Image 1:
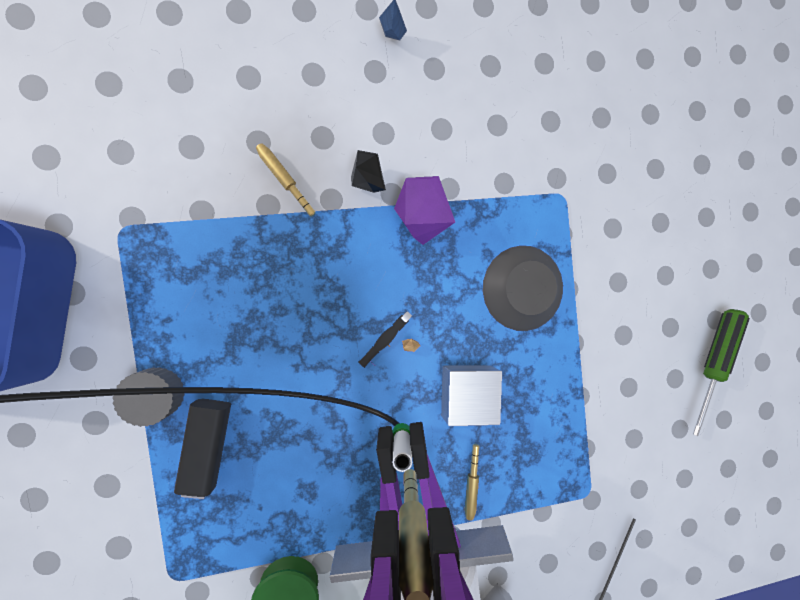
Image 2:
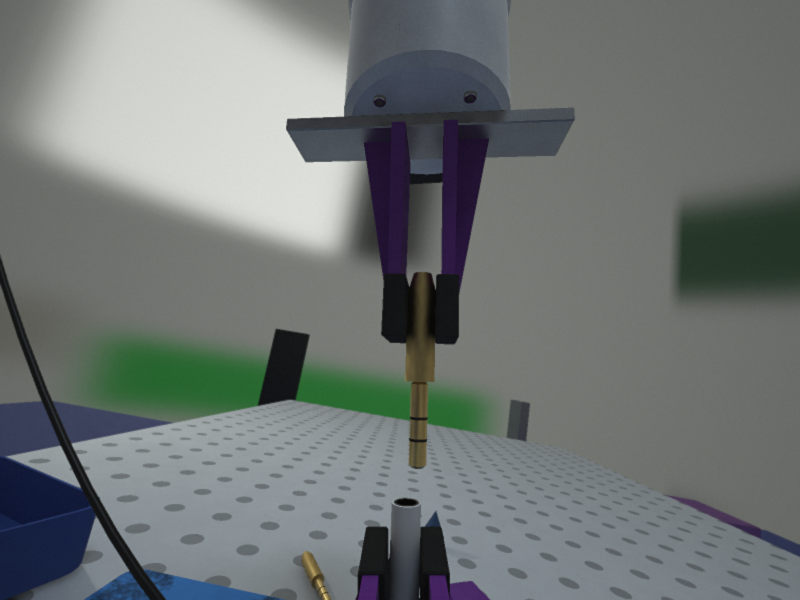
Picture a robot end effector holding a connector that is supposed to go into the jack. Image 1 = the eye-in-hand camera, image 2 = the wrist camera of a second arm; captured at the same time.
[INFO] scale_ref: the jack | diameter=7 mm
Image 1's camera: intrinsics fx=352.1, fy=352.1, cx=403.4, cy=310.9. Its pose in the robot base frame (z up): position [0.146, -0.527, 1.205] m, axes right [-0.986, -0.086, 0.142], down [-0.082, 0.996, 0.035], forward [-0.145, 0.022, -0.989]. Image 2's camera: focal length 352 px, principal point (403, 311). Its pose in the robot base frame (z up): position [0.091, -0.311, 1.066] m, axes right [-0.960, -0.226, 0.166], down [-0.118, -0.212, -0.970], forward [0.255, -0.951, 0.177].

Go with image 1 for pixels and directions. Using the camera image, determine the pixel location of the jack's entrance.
(402, 462)

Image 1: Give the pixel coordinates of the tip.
(409, 474)

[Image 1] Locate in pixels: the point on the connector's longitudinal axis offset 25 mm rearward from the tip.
(411, 505)

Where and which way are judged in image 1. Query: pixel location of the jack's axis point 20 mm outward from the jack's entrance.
(402, 481)

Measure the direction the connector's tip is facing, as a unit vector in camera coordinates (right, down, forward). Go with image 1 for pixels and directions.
[-0.02, -0.07, 1.00]

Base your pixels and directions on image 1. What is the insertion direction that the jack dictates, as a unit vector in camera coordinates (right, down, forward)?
[-0.01, -0.04, 1.00]

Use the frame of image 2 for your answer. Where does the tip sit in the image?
(417, 467)

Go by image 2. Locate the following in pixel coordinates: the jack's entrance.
(406, 502)

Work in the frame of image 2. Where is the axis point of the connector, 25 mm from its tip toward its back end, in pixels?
(419, 395)

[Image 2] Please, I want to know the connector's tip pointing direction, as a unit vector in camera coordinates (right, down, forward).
[-0.04, 0.99, -0.16]

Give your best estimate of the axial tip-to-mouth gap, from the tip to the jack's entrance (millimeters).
12

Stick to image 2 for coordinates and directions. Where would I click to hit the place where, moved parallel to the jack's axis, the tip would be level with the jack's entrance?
(416, 503)

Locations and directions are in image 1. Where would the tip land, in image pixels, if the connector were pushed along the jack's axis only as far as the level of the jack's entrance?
(409, 463)

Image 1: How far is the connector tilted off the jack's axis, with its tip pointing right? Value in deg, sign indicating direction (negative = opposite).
-0.4

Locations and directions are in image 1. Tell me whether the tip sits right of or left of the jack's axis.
right

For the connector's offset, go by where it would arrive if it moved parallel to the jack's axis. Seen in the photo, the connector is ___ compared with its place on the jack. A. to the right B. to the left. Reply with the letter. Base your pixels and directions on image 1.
A

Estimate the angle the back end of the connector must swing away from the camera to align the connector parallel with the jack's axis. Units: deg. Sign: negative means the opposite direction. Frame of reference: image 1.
-2.1

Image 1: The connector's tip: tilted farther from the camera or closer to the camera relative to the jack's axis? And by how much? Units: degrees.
2.1° closer

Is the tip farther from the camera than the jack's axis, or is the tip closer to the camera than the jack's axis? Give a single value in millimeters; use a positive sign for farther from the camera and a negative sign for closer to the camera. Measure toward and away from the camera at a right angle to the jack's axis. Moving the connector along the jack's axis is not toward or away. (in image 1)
1
